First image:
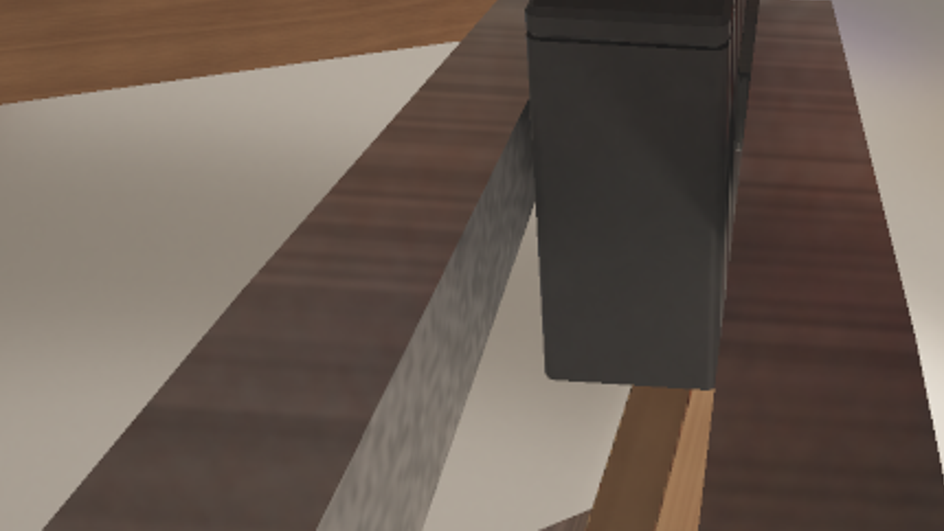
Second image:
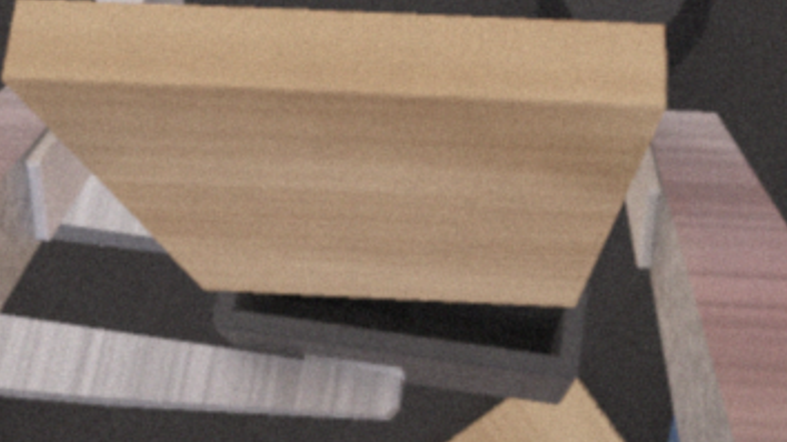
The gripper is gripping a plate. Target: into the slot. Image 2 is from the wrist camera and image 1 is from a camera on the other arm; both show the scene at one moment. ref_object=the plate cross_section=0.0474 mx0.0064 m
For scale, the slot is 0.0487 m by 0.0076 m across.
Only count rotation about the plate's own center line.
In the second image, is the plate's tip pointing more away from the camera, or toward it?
away
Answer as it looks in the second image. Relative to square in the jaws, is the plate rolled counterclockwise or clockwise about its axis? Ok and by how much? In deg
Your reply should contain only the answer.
0 degrees
